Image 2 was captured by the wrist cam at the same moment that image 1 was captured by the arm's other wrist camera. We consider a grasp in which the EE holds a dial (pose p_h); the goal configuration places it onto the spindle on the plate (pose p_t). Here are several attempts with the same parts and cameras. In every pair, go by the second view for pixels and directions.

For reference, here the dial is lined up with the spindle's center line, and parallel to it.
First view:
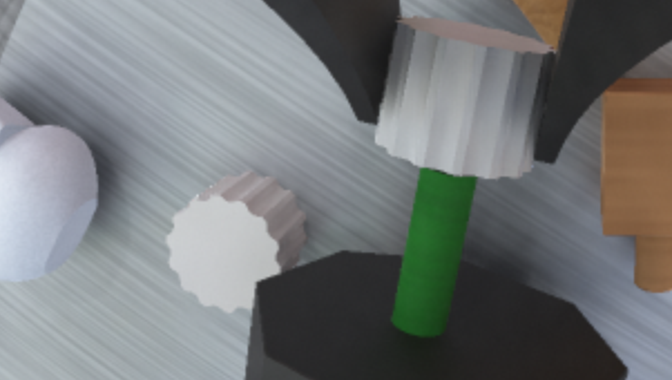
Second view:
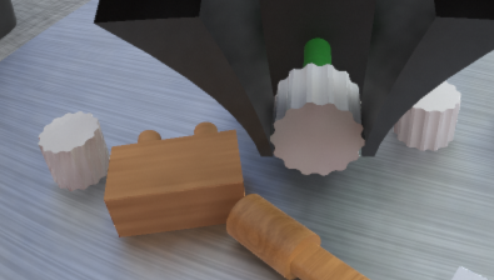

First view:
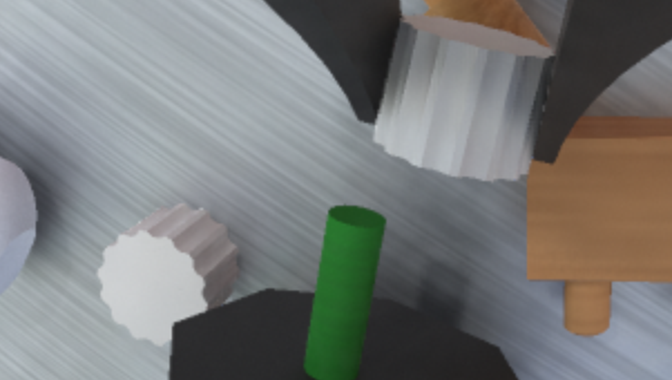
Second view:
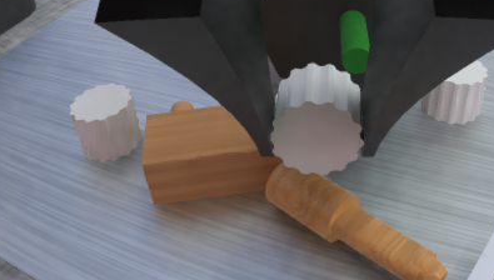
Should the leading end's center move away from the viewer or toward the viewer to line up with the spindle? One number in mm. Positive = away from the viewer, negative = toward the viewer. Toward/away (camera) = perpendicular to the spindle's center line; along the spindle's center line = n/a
-5.5

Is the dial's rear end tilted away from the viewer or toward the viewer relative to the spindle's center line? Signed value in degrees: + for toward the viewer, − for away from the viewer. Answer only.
1
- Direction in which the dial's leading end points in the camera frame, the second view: [0.04, -0.63, 0.78]
